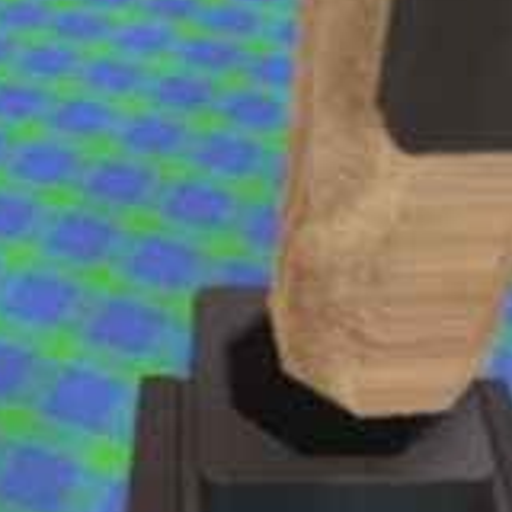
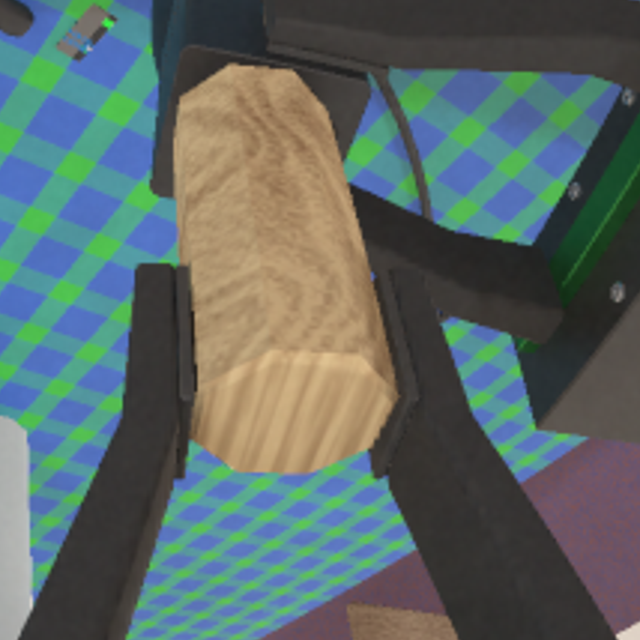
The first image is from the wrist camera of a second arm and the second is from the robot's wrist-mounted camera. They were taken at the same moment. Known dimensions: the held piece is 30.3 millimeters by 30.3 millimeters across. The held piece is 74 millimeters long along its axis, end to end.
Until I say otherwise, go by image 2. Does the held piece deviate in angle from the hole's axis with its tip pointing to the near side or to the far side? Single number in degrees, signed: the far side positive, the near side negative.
-1
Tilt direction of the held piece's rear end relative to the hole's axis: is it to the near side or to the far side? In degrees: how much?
far side, 1°
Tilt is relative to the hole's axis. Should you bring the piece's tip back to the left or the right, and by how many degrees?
The right, 4°
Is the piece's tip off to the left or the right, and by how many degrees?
The left, 4°
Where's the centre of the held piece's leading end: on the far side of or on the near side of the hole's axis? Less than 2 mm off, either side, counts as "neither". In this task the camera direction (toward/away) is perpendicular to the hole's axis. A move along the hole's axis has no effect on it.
near side
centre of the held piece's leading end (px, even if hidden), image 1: (378, 337)
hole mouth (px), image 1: (336, 371)
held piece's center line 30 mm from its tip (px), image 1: (415, 169)
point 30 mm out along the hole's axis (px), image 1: (365, 196)
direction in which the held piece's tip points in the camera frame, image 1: [0.00, 0.61, 0.79]
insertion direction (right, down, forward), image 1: [0.00, 0.67, 0.74]
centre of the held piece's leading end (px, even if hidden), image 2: (249, 125)
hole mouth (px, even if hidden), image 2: (256, 141)
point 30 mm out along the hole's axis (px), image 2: (261, 235)
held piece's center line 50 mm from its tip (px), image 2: (276, 304)
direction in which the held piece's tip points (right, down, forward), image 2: [0.02, -0.76, 0.65]
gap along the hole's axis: 3.7 mm
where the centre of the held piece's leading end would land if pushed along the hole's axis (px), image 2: (248, 115)
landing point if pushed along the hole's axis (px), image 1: (374, 356)
